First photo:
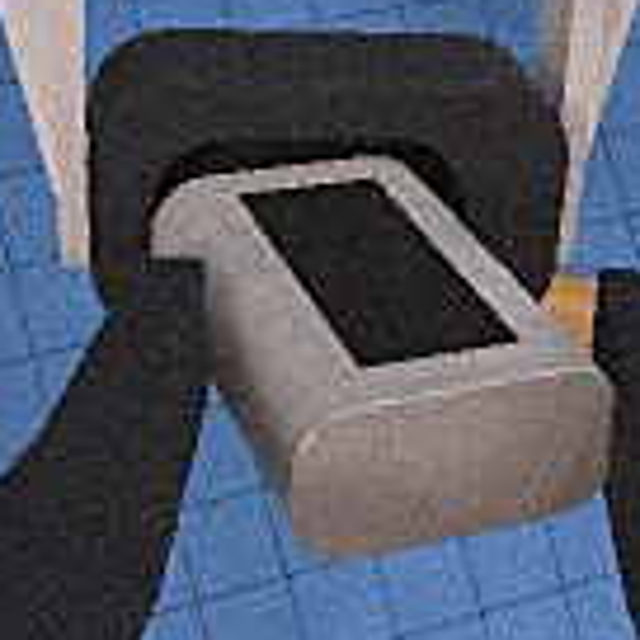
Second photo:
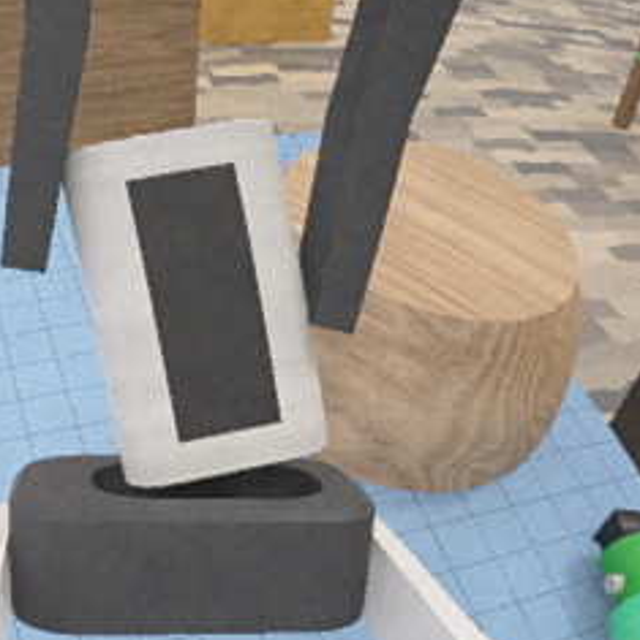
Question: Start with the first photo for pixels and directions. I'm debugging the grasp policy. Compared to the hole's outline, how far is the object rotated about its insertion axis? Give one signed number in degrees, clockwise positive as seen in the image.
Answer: -2.2°
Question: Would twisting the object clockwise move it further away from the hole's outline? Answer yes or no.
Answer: No
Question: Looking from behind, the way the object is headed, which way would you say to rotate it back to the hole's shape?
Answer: Clockwise.
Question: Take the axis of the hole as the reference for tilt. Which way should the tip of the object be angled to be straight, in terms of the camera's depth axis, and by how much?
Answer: Away from the camera, 4.0°
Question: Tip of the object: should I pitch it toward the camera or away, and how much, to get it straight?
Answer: Away, 4.0°
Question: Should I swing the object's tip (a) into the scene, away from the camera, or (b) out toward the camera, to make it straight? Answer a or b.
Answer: a
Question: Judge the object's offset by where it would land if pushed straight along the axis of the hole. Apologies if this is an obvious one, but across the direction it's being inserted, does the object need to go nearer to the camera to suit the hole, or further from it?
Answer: further
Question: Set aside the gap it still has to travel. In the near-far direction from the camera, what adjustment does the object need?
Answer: Move it farther from the camera.
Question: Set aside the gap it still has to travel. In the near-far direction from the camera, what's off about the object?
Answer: It's too near the camera.
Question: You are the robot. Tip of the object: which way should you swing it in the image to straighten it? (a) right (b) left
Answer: a
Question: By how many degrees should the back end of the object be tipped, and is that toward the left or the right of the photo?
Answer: 11.5°, toward the left.
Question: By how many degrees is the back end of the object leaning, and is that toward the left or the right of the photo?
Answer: 11.5°, toward the right.
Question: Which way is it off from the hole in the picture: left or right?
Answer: Left
